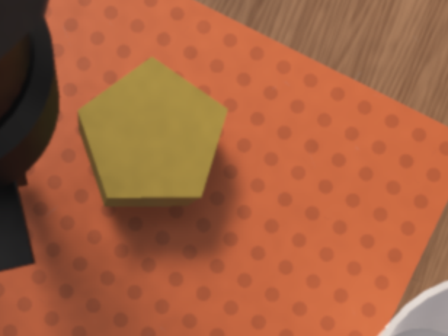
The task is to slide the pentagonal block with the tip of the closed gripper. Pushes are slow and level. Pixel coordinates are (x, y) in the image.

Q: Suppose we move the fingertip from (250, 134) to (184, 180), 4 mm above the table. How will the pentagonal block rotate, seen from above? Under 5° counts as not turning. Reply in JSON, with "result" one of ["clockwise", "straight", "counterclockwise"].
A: {"result": "clockwise"}

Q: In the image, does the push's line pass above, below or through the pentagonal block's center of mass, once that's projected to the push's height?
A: Below it

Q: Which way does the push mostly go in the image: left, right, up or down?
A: left
